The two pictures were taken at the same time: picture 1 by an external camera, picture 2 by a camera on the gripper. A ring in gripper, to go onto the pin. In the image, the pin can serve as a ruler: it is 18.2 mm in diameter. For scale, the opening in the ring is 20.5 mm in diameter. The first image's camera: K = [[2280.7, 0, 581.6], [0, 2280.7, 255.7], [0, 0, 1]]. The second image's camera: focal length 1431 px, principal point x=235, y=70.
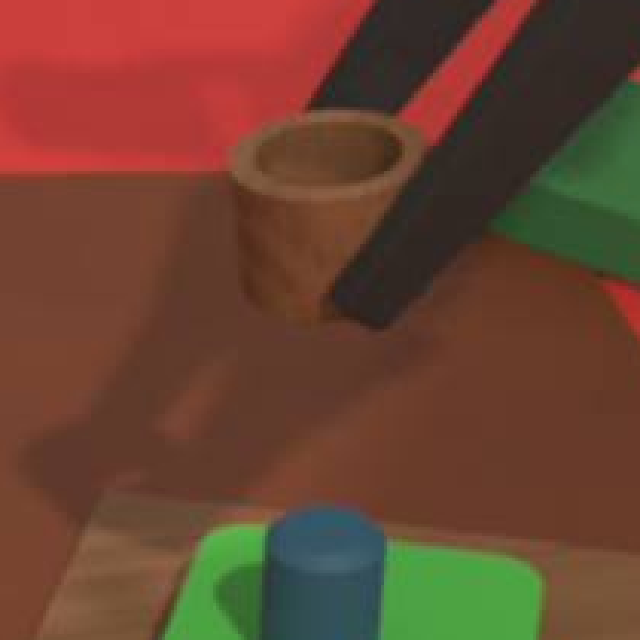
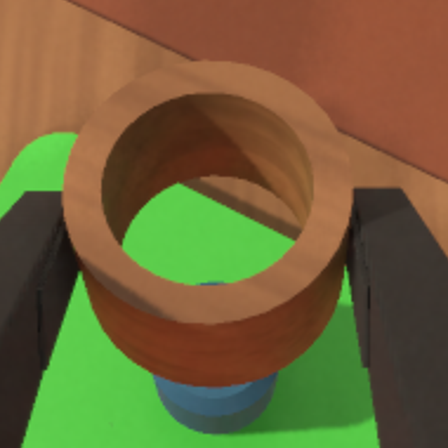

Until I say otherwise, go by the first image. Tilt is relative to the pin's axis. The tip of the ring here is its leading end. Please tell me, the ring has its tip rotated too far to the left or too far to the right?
Too far to the right.
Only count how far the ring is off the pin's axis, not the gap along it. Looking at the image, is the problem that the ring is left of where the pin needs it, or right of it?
It's left of it.
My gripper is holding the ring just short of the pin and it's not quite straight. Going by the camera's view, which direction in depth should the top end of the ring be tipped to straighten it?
Away from the camera
